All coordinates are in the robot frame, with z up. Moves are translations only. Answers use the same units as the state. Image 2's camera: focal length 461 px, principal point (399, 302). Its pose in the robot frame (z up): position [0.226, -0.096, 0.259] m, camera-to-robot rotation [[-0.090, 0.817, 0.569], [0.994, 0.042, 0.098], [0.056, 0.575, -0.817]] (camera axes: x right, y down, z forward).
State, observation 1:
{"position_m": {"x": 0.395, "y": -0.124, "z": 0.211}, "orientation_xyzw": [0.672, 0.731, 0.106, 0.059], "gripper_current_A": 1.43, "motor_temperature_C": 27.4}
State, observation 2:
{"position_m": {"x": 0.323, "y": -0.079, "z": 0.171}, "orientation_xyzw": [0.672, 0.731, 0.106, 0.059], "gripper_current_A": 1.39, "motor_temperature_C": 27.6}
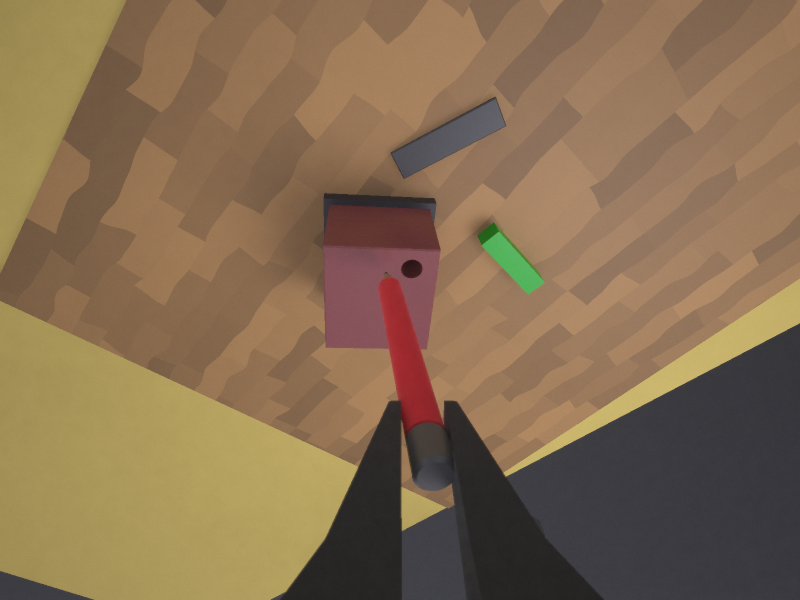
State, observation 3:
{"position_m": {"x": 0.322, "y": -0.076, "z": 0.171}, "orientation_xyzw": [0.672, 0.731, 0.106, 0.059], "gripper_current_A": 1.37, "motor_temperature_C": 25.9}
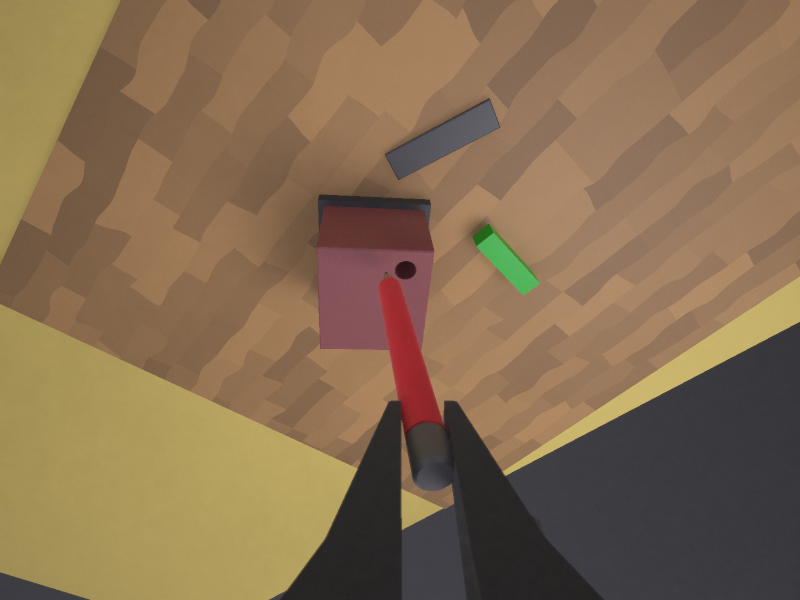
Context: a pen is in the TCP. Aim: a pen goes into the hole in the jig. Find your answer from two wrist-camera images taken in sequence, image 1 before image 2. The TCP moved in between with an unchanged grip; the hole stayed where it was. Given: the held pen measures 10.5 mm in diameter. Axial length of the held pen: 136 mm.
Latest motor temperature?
25.9 C

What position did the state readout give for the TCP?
{"x": 0.322, "y": -0.076, "z": 0.171}

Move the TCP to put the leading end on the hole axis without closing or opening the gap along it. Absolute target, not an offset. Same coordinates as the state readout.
{"x": 0.323, "y": -0.066, "z": 0.171}

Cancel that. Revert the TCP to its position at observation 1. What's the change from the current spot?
{"x": 0.073, "y": -0.048, "z": 0.040}
